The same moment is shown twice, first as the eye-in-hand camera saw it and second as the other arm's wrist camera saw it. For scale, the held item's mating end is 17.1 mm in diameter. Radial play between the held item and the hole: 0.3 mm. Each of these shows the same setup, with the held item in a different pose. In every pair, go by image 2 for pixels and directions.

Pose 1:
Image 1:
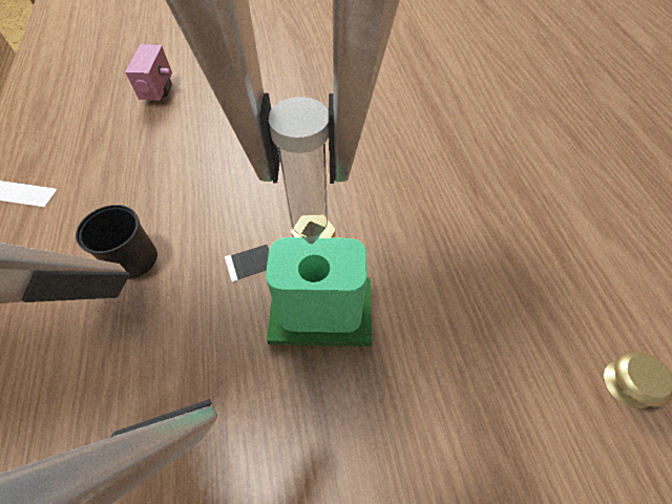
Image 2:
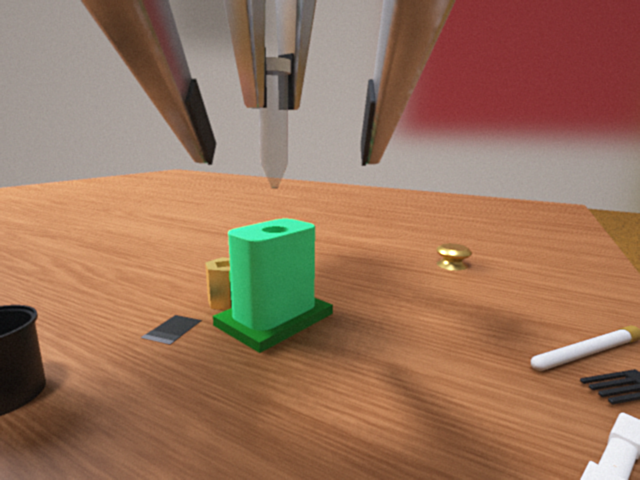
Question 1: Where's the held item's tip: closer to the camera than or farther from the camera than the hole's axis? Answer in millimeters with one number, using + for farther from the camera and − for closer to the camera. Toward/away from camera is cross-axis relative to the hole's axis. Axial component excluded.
0

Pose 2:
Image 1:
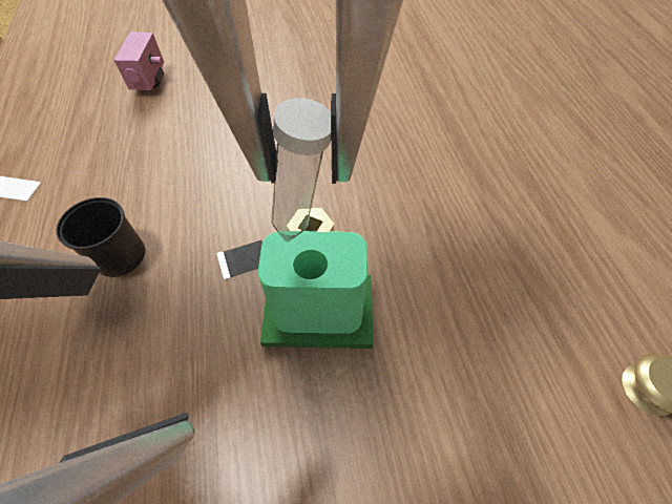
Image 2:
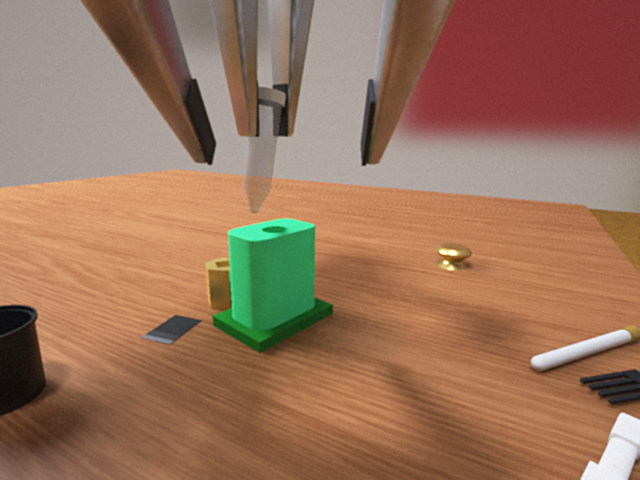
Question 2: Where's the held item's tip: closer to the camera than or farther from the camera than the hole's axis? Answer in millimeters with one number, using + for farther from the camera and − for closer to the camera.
-2

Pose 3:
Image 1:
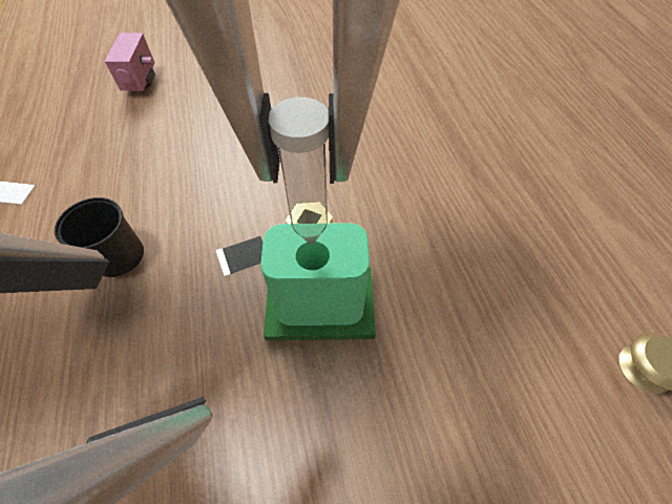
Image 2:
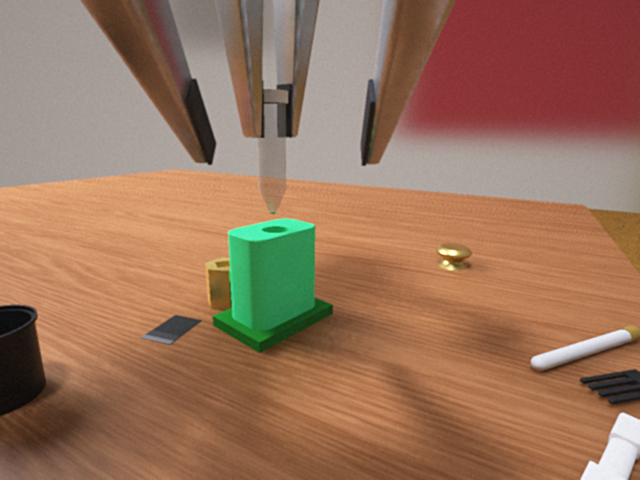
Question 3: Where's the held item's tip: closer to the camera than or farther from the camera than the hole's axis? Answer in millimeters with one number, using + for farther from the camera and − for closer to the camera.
1

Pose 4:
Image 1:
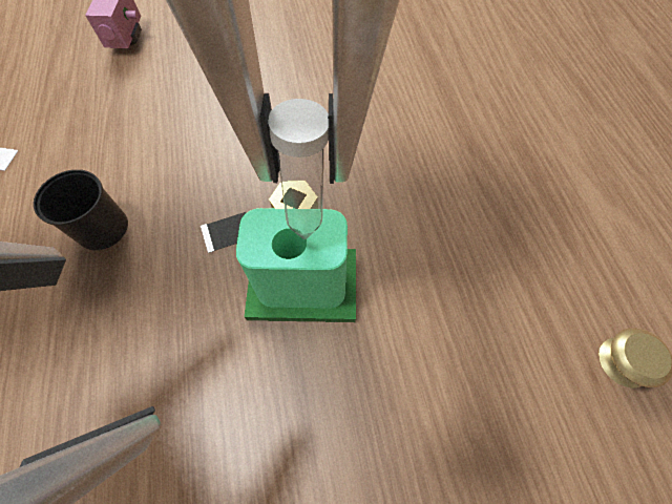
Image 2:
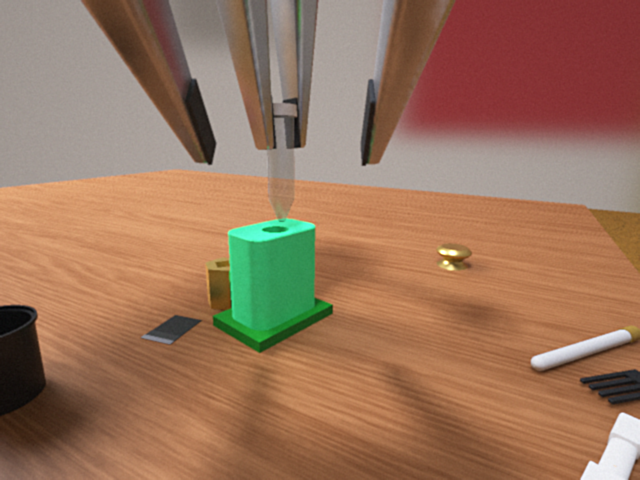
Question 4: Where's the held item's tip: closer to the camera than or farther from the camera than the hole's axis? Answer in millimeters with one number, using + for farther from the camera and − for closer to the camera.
8

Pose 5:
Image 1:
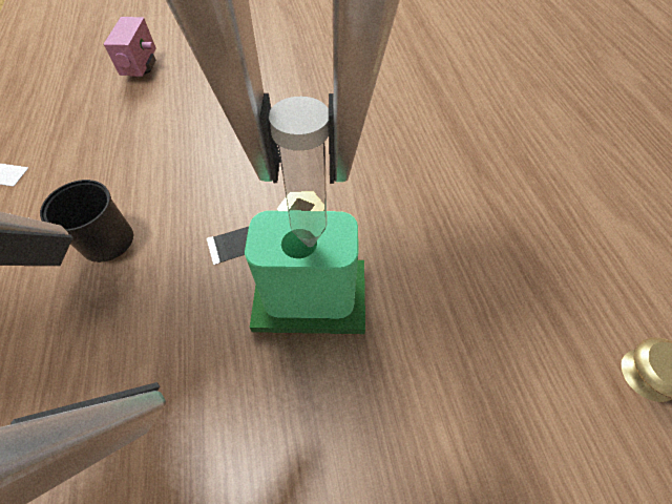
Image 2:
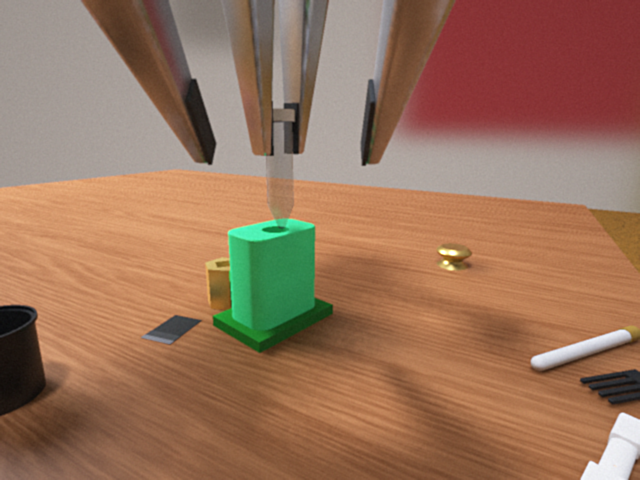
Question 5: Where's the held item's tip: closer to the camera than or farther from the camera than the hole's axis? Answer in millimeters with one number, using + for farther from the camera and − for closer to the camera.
4
